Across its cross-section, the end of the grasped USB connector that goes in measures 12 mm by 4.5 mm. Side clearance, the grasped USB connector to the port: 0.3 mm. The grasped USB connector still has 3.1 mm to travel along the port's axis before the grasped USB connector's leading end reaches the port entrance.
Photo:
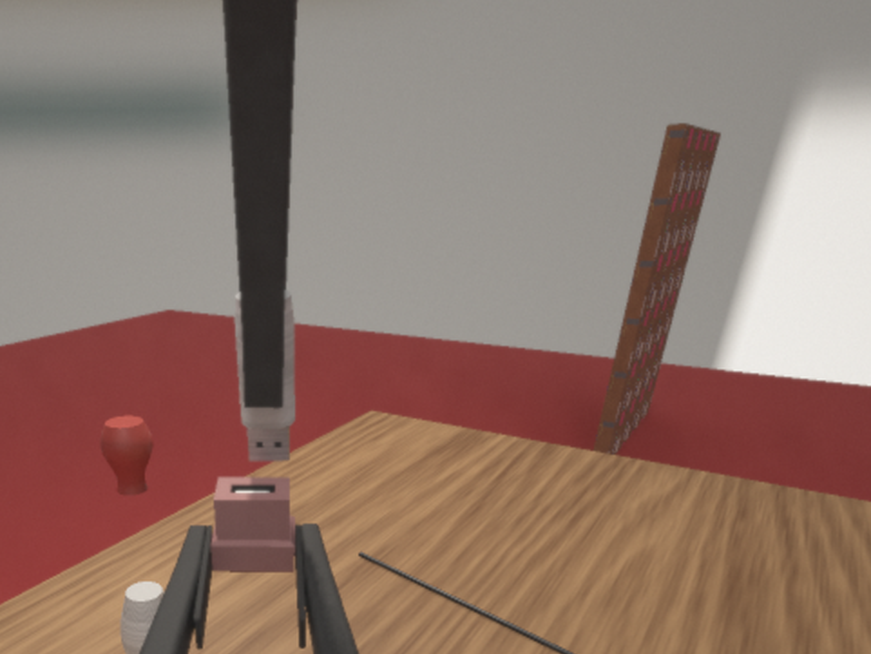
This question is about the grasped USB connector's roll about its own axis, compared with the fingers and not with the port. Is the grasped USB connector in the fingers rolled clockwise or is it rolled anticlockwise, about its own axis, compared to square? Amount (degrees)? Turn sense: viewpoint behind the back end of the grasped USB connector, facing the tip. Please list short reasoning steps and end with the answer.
Across its tip, its midline runs from [249, 457] to [290, 457]
Square in the fingers, that would run from [249, 457] to [290, 457]
So it's rolled about 0°
=> 0°

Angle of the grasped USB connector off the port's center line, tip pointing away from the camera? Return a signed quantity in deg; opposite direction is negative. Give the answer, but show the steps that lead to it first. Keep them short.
If it were straight, the grasped USB connector would be seen about 64° from end-on
It's seen about 58° from end-on
Its back end leans 64 - 58 = 6° nearer to the camera, so its tip points further from the camera
=> +6

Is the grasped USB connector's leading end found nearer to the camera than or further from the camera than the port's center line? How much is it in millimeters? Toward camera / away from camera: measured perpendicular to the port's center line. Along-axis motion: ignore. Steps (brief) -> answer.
Tip at [269, 457], port at [252, 488]
Gap along the axis ≈ 3.1 mm
Pushed straight in, it lands at [269, 466]
Its miss has a component of 21.3 px further from the camera
Scale that way ≈ 1.59 px/mm
Offset = 21.3 / 1.59 = 13.4 mm
=> 13.4 mm further

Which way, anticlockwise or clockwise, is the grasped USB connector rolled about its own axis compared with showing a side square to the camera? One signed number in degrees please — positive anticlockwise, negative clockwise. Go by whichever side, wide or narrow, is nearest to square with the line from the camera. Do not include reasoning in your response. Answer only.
-3
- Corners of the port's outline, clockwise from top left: [231, 484], [275, 484], [274, 492], [229, 492]
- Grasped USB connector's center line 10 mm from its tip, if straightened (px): [269, 425]
